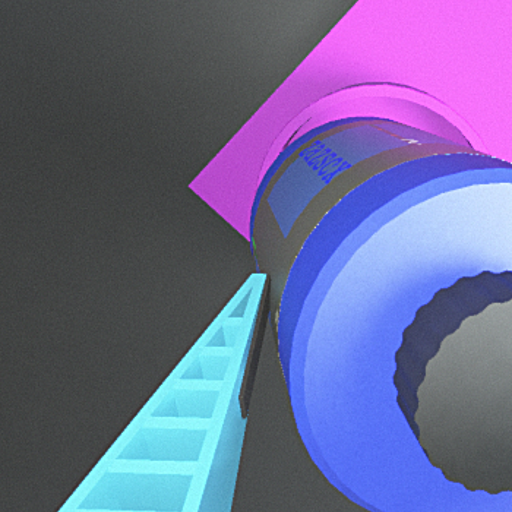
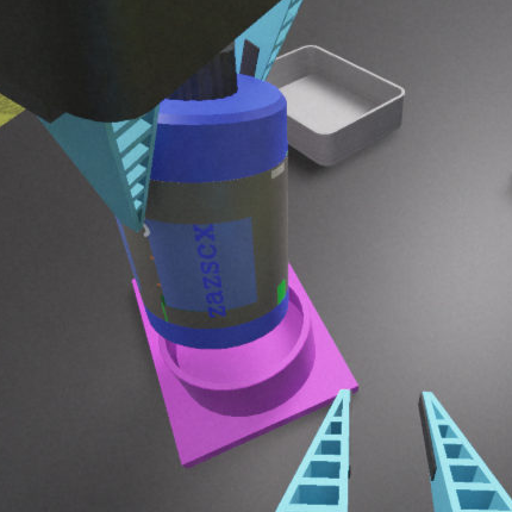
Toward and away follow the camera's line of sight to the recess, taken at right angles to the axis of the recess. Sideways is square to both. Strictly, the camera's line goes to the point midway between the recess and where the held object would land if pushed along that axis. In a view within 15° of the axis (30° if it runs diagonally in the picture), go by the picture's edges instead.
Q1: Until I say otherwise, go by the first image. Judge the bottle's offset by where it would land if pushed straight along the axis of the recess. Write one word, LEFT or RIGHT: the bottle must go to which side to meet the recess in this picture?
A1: RIGHT

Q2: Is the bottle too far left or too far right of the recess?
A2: left

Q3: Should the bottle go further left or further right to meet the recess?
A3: right

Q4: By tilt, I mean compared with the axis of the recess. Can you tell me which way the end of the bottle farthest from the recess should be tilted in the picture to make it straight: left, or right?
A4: Left

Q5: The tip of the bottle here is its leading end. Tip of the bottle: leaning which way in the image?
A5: Left
